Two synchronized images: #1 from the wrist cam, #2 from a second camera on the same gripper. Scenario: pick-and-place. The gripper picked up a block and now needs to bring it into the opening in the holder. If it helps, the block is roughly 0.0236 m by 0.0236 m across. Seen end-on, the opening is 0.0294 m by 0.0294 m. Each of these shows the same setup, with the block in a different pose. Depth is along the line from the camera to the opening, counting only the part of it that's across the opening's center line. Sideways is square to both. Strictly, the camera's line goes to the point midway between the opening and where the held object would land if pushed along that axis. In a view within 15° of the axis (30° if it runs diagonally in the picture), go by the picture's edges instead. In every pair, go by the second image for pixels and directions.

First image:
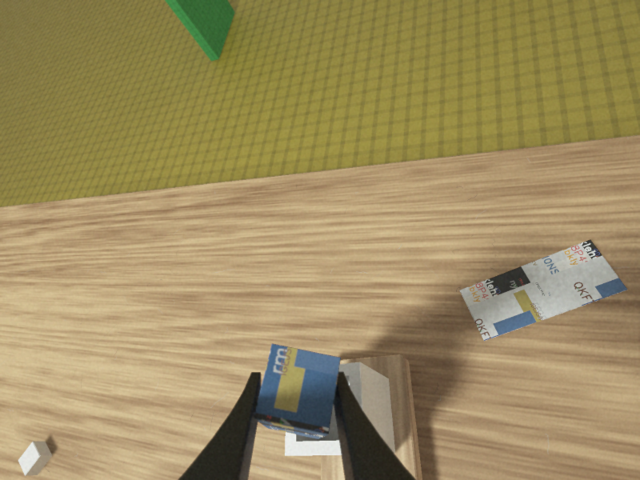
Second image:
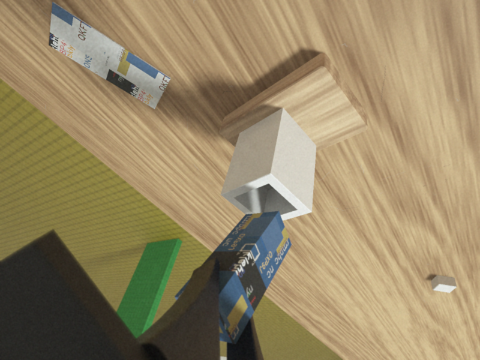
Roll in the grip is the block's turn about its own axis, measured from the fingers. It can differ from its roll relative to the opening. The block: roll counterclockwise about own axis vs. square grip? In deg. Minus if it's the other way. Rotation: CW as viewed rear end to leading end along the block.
-12
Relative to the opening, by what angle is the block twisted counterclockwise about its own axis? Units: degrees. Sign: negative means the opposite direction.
-12

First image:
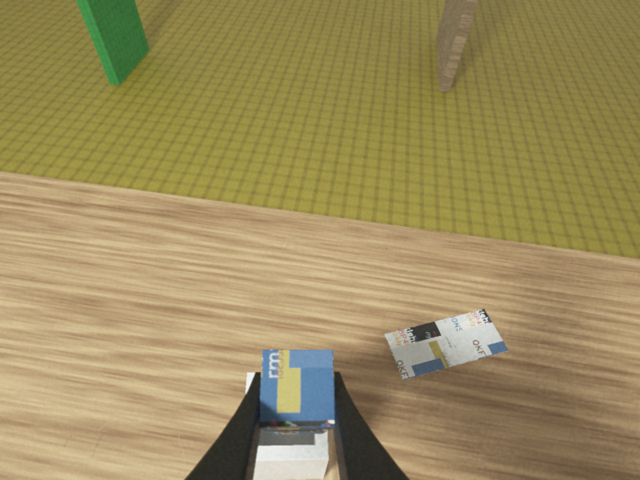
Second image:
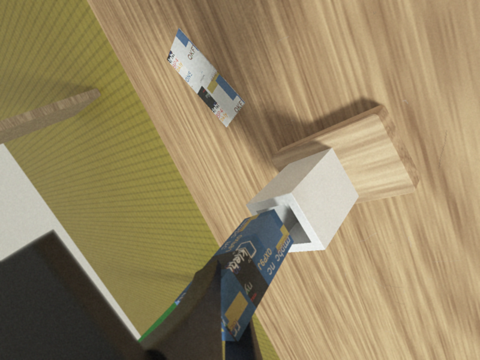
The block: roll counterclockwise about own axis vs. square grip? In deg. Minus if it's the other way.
0
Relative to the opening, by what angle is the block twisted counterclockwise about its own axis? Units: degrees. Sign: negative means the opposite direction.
0

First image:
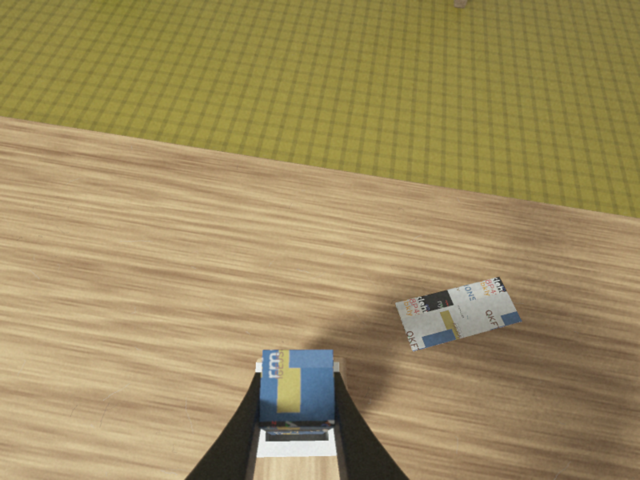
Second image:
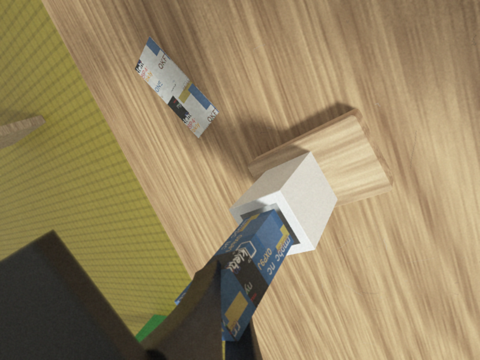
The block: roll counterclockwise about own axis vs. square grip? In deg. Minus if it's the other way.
0
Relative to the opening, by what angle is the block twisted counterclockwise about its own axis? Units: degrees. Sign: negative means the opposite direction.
0

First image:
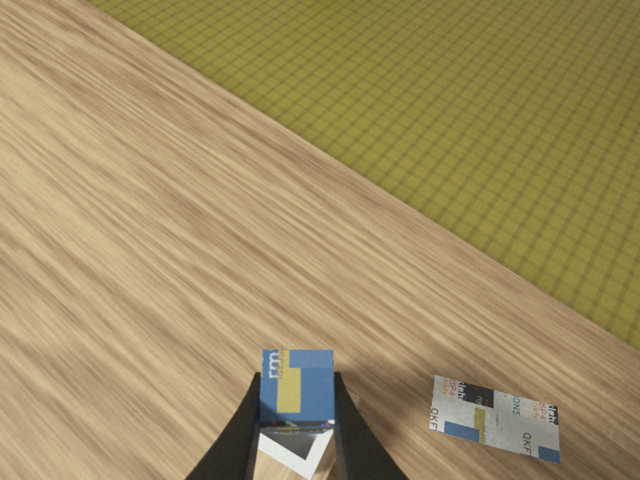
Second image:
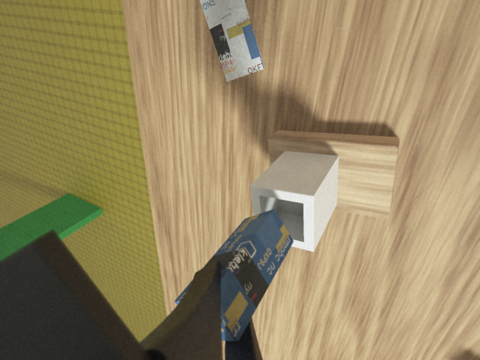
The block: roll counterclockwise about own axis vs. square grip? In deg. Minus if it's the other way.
0
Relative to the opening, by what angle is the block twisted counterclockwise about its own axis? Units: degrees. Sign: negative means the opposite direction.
29
